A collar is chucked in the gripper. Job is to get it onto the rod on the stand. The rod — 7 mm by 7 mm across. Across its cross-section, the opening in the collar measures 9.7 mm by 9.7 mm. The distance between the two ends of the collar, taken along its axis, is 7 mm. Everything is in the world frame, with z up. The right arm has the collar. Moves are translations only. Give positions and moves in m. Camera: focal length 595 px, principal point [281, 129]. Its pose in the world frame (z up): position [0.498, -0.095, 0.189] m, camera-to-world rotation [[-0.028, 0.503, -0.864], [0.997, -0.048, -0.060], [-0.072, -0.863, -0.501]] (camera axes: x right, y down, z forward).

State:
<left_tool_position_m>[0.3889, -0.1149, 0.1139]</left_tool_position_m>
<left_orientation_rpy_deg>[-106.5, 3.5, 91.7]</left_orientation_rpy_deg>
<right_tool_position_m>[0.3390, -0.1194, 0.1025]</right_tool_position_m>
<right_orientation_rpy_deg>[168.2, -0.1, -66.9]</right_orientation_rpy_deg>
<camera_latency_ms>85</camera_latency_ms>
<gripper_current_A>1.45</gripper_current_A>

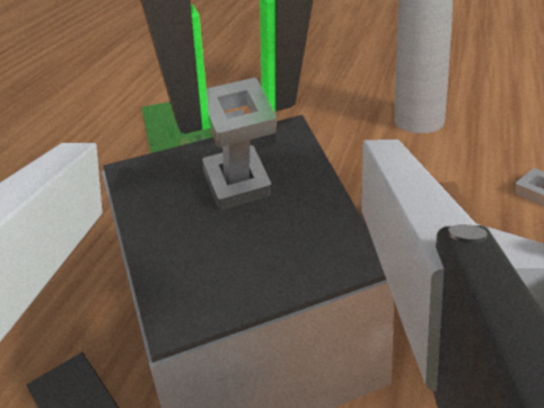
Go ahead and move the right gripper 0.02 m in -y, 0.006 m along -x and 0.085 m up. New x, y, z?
[0.3330, -0.1394, 0.1875]

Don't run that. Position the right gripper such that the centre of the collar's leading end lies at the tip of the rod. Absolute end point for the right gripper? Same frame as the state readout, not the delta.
[0.3384, -0.1200, 0.1026]
